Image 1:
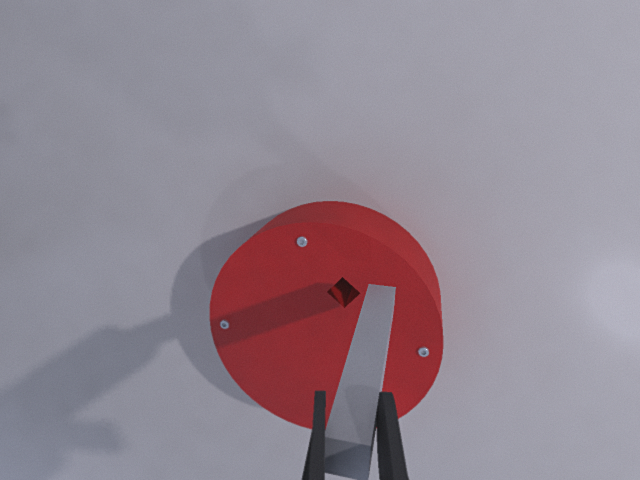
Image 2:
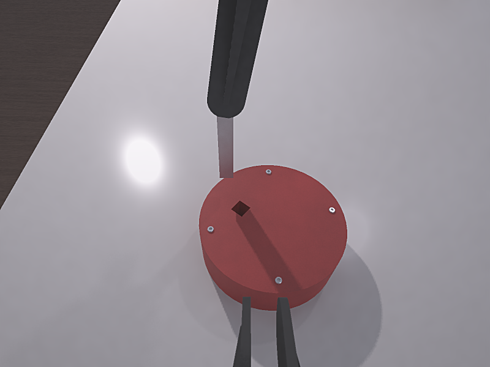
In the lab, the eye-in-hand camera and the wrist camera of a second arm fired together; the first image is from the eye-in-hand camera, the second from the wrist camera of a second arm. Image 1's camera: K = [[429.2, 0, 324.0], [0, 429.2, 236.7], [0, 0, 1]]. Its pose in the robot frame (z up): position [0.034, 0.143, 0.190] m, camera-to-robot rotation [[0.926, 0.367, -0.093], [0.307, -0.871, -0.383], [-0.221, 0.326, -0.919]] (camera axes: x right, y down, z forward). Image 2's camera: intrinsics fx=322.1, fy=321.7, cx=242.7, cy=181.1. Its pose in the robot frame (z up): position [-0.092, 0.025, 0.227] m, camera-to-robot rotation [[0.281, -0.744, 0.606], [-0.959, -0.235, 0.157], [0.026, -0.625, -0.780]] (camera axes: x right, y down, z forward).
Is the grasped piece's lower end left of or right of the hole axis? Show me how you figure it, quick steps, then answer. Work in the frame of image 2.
Leading end at x=226, y=172, hole at x=240, y=208
Gap along the axis ≈ 19.8 mm
Pushed straight in, it lands at x=227, y=189
Its miss has a component of 13.8 px left
Scale that way ≈ 1.36 px/mm
Offset = 13.8 / 1.36 = 10.1 mm
Answer: Left
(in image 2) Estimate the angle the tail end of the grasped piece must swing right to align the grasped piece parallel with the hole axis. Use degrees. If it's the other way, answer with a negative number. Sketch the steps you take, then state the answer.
Leading end at x=226, y=172
30 mm back along its center line: x=225, y=141
If it were straight, that would be at x=225, y=141
The difference has a component of 0.0 px left
At about 1.59 px/mm, that's 0.0 / 1.59 = 0.0 mm
Its tail end leans asin(0.0 / 30) = 0° that way
Answer: 0
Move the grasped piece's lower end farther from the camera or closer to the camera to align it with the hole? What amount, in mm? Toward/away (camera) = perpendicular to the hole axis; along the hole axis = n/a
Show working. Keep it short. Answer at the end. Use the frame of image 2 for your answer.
Image 2: leading end at x=226, y=172, hole at x=240, y=208
Image 1: leading end at x=381, y=297, hole at x=343, y=292
Let g be the gap along the axis, d the offset away from image 2's camera, and s the offset to the right in image 2
s ≈ -10.1 mm
In image 2 it looks 24.6 mm out along the axis: 0.56 g + 0.83 d + 0.03 s = 24.6
In image 1 it looks -3.5 mm out along the axis: 0.48 g - 0.27 d + 0.84 s = -3.5
Solving: g = 19.8 mm, d = 16.7 mm
Answer: Closer, 16.7 mm
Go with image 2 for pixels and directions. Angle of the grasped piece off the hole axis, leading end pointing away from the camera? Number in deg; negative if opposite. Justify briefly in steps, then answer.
Leading end at x=226, y=172
30 mm back along its center line: x=225, y=141
If it were straight, that would be at x=225, y=141
The difference has a component of 0.0 px closer to the camera
At about 1.12 px/mm, that's 0.0 / 1.12 = 0.0 mm
Its tail end leans asin(0.0 / 30) = 0° that way
Answer: 0
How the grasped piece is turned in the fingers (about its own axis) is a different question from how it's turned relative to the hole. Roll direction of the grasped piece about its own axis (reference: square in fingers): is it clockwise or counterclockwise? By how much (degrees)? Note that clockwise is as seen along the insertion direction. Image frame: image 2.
Clockwise, 1°
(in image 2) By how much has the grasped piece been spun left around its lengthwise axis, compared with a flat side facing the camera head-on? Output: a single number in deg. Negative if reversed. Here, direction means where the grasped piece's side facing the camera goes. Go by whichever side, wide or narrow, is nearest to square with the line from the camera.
2
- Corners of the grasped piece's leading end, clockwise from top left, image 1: x=368, y=283, x=395, y=287, x=393, y=311, x=367, y=307
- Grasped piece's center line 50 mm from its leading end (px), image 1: x=360, y=391
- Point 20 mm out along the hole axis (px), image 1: x=333, y=316
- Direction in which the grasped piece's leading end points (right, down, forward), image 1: [0.22, -0.33, 0.92]
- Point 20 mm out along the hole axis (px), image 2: x=241, y=191
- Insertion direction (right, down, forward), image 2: [-0.03, 0.63, 0.78]
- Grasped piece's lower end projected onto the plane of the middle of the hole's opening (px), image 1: x=386, y=274
